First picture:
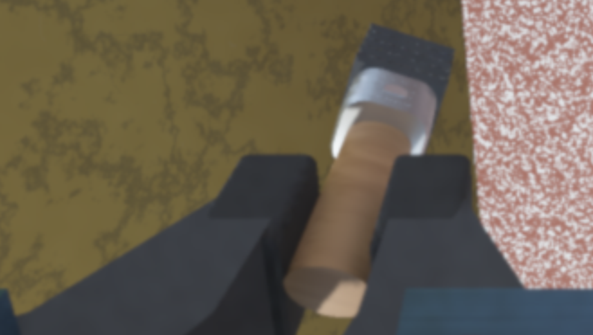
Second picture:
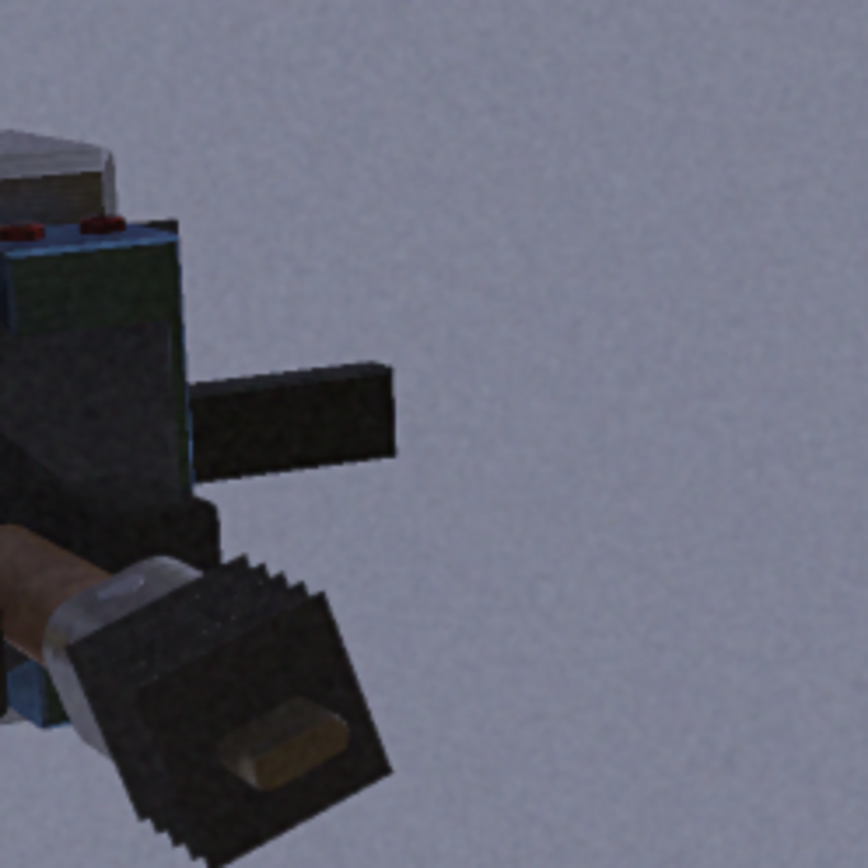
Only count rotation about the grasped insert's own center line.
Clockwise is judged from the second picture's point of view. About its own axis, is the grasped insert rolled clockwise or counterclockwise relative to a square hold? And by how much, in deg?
counterclockwise, 19 degrees
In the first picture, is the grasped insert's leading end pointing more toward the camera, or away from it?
away
